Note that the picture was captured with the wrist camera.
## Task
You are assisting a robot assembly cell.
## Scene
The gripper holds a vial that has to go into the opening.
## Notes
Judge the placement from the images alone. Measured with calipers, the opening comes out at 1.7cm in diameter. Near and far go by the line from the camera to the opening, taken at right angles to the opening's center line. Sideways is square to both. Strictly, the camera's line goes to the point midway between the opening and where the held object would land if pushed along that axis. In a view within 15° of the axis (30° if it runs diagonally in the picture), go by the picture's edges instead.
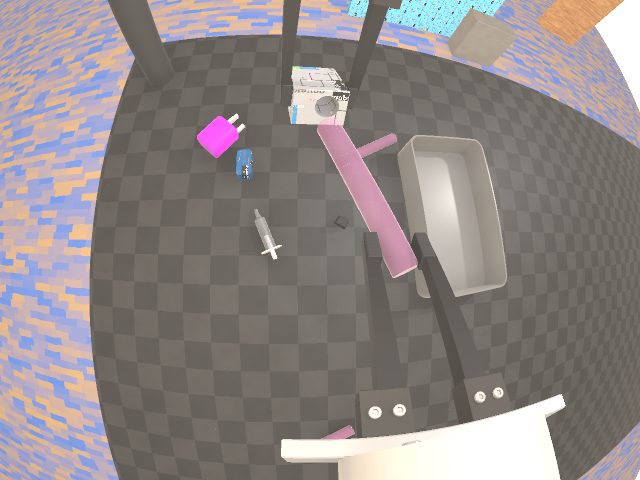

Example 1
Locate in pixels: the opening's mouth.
[327, 106]
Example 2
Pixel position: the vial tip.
[327, 125]
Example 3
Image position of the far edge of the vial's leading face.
[329, 131]
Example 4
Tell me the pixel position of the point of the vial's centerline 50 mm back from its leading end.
[362, 187]
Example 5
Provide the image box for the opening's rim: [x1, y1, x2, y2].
[314, 95, 339, 117]
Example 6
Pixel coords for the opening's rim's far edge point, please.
[331, 116]
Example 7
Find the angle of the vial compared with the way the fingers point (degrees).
35.8 deg
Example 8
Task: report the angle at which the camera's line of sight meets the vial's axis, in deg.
52.5 deg
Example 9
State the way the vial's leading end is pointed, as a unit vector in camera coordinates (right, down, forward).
[-0.38, -0.87, 0.31]
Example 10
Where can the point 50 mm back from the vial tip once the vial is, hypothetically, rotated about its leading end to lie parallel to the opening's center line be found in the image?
[345, 173]
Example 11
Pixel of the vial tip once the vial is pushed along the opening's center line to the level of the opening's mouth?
[322, 113]
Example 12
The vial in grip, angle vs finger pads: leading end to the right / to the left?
left
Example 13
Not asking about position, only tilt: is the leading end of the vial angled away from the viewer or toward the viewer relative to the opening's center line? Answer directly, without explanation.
toward
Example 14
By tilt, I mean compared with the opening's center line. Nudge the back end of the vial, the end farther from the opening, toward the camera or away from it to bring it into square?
Toward the camera
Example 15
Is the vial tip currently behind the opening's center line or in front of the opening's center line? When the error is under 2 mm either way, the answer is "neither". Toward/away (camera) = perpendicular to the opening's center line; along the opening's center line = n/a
behind
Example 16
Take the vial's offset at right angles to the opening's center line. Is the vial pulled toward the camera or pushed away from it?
pushed
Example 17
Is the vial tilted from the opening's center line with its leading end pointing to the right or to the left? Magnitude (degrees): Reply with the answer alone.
left, 7.0 deg
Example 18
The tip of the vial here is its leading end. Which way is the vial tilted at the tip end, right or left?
Left
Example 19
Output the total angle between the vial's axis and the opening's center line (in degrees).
21.8 deg
